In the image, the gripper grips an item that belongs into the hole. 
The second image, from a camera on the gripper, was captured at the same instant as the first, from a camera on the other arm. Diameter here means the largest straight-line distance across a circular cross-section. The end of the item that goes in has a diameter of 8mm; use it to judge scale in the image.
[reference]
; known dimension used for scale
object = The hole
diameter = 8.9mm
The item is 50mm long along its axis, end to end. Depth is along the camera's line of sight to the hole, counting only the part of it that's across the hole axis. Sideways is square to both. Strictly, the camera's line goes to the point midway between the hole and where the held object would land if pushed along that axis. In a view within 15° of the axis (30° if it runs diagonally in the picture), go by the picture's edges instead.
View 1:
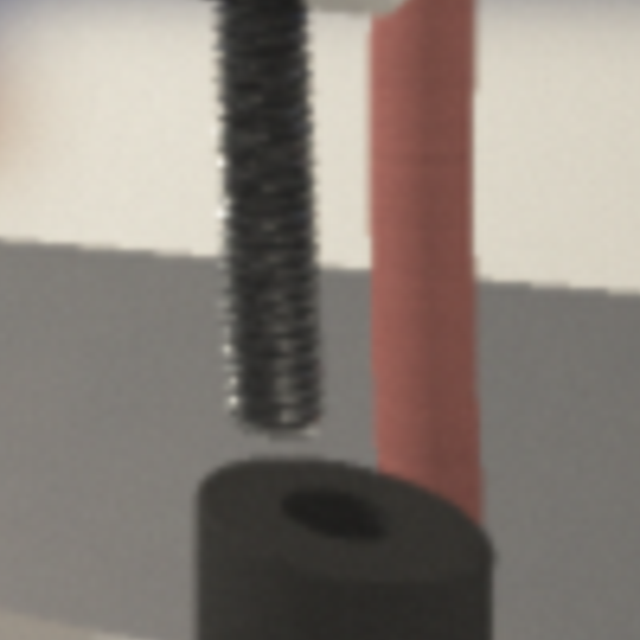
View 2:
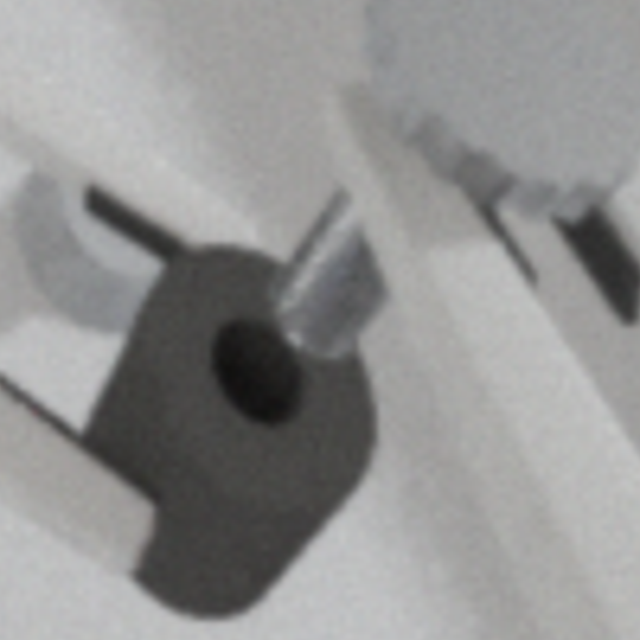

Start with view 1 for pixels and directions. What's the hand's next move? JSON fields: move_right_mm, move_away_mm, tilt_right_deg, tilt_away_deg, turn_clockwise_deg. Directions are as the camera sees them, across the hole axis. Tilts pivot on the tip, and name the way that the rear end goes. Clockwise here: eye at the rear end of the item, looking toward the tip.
{"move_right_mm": 5.0, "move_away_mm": 0.4, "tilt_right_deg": 2, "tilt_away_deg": -1, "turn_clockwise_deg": 0}
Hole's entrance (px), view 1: (339, 514)
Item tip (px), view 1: (274, 421)
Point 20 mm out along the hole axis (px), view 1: (341, 282)
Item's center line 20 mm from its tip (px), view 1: (266, 189)
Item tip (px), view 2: (312, 311)
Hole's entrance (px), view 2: (257, 370)
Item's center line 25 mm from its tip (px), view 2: (401, 197)
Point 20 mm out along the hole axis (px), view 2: (312, 286)
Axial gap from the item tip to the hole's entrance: 7.3 mm
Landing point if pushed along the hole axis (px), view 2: (293, 341)
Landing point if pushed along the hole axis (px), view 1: (273, 504)
